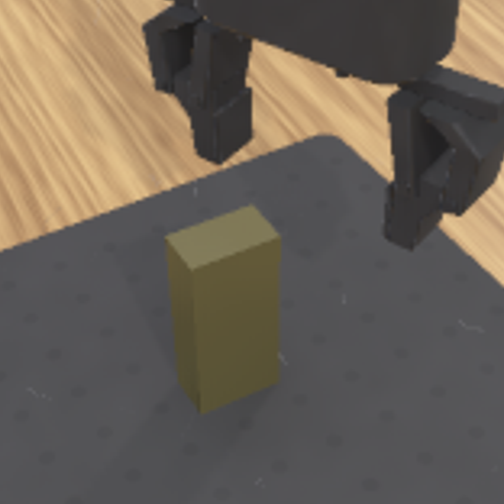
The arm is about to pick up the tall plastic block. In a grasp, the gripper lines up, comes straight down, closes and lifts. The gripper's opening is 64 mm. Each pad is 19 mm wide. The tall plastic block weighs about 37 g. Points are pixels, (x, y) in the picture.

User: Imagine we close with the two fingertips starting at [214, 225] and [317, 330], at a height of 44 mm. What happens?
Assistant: It's held firmly, and lifts cleanly.
